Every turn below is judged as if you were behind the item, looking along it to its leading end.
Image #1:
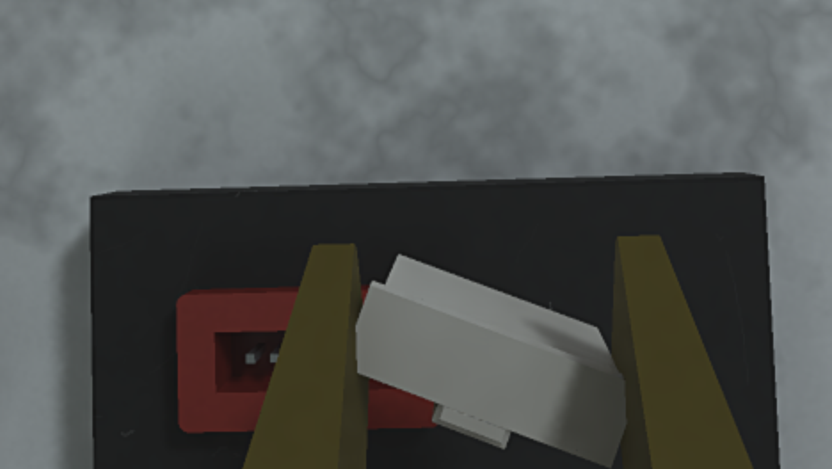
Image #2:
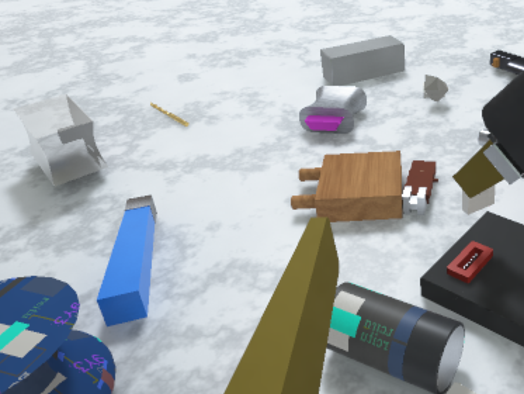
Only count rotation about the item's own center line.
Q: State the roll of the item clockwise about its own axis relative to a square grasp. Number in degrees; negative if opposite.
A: 22

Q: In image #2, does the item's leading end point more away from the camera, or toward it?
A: away

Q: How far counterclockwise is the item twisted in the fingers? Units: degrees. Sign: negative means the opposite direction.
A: -22
